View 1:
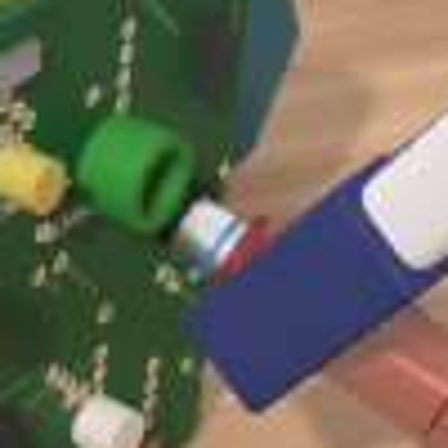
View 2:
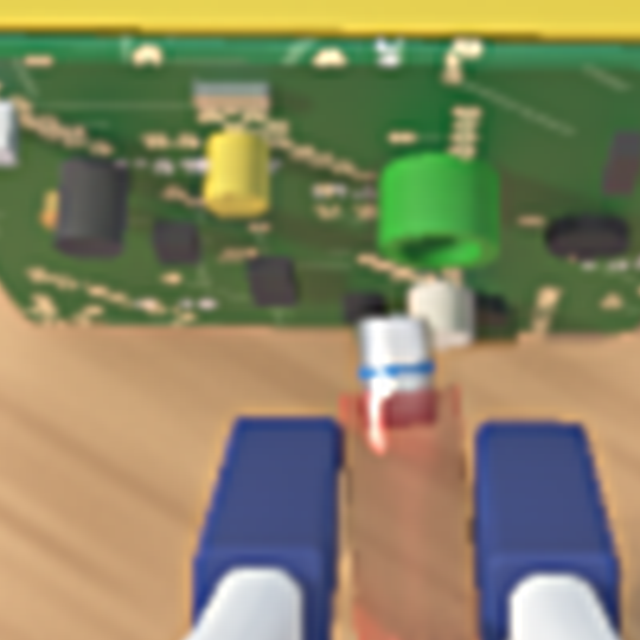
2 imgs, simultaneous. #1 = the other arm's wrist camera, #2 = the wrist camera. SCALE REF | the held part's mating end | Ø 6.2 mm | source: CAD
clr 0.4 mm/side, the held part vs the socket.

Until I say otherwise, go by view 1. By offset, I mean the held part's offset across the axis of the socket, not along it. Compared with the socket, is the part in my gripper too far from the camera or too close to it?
It's too close to the camera.

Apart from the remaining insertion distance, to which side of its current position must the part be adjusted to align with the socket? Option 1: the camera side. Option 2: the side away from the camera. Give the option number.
2

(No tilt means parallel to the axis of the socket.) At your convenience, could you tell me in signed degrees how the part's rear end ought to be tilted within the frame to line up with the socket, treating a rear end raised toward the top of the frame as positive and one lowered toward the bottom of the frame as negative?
+9°

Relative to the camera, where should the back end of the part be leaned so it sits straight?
Toward the camera

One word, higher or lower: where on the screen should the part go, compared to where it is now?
higher

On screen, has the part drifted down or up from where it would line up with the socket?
Down

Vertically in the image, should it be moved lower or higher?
Higher
